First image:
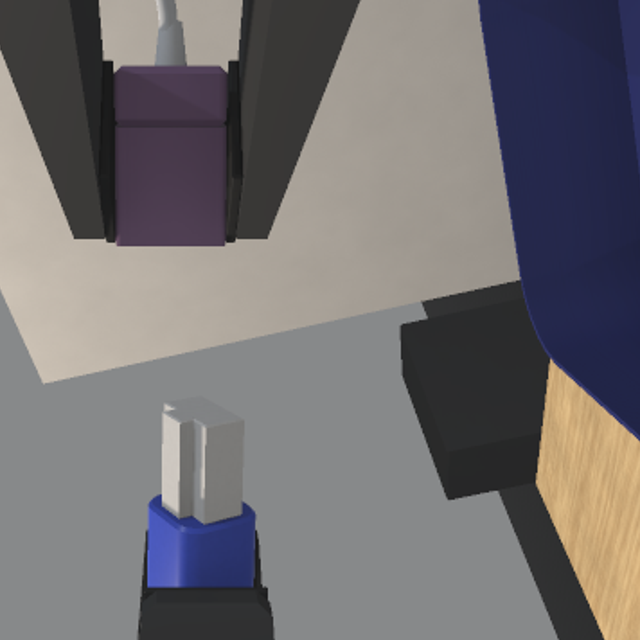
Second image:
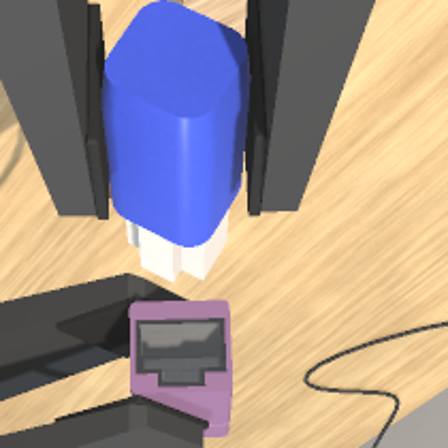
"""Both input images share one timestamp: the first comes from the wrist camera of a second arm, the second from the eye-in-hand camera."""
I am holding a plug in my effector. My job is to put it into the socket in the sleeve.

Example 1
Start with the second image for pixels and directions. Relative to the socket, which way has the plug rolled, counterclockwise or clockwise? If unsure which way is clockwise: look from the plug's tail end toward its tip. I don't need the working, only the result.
Clockwise
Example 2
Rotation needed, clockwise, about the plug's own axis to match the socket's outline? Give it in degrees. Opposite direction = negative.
-31
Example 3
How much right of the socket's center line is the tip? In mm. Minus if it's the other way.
-0.1
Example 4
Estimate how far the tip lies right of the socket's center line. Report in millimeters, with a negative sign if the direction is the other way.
-0.1
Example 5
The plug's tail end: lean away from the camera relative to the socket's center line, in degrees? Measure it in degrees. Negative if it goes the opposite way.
-1
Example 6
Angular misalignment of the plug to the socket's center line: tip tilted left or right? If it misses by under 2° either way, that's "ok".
ok
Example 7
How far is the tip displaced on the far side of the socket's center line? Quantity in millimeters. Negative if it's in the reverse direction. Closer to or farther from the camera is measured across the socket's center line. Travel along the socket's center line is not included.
4.8
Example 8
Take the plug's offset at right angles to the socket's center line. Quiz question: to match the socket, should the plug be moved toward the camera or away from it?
Toward it
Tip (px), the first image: (203, 410)
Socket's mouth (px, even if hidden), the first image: (170, 236)
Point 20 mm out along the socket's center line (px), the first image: (170, 371)
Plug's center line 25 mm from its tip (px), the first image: (200, 567)
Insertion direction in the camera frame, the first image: [0.00, -0.98, -0.18]
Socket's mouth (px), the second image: (180, 345)
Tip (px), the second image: (177, 243)
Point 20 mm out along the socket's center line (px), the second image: (179, 292)
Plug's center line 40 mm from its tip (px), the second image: (176, 81)
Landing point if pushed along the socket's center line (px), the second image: (179, 316)
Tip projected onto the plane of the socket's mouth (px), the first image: (204, 236)
